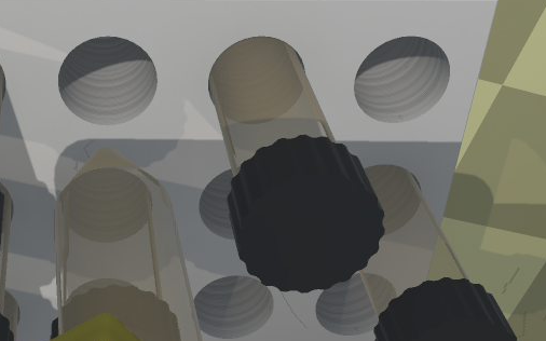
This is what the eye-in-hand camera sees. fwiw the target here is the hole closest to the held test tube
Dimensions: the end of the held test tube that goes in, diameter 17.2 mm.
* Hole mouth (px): (107,82)
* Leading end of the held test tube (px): (105,158)
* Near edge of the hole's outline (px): (104,36)
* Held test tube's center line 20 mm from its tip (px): (115,235)
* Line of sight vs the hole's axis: 27°
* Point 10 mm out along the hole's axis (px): (109,108)
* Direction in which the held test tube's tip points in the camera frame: [-0.11, -0.58, 0.81]
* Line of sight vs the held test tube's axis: 32°
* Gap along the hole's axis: 28 mm
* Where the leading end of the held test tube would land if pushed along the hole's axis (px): (100,76)
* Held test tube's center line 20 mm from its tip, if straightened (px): (110,234)
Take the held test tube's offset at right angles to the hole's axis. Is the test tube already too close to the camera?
Yes
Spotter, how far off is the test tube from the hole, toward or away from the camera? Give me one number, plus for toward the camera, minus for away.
+1 mm
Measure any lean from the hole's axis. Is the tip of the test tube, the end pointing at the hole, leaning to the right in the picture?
No
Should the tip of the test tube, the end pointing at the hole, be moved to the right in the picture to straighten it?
Yes
